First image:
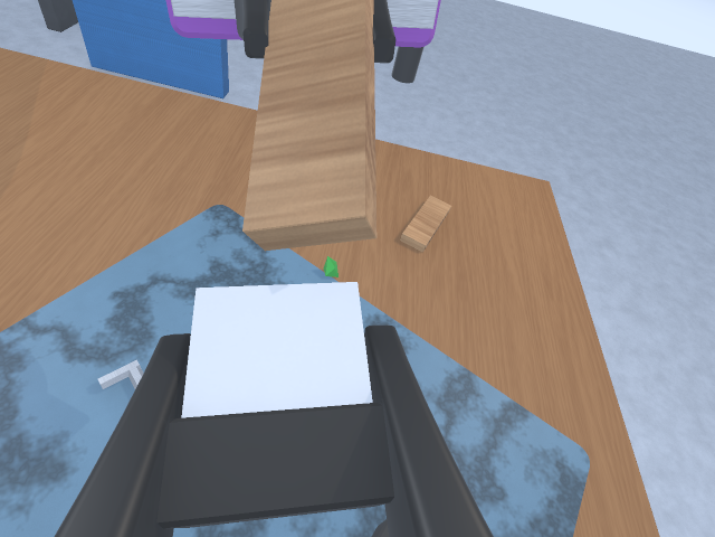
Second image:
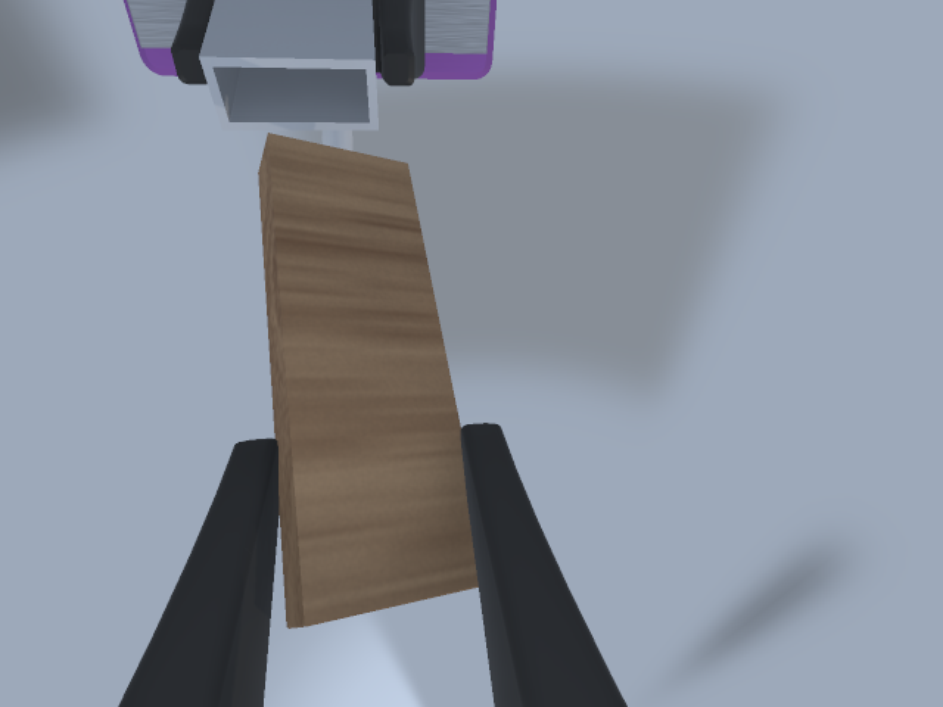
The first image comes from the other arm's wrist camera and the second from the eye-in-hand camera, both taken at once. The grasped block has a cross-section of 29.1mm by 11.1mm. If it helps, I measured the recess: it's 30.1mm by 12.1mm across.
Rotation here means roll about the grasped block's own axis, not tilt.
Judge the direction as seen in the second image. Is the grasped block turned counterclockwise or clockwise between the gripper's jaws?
Clockwise
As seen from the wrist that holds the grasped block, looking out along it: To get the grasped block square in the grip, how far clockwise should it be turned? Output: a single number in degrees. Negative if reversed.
-22
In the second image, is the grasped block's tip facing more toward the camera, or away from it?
Away
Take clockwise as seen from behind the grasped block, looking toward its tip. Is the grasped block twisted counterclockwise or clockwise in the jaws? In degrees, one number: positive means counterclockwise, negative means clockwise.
-22
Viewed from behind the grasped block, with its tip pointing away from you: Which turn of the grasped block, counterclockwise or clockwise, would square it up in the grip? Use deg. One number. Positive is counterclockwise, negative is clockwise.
+22
